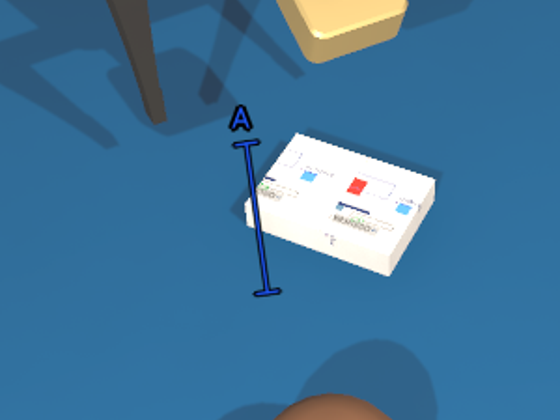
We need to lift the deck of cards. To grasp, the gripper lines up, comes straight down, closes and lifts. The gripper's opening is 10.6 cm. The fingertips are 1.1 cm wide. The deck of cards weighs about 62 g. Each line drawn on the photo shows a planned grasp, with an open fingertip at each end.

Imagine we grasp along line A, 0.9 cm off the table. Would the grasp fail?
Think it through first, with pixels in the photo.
Open fingertips: [246, 143] and [267, 292]
Way in: clear.
The fingers overlap it by 0.8 cm from their tips.
They meet a corner or a slope.
That's too steep for friction to hold.
Answer: Yes.
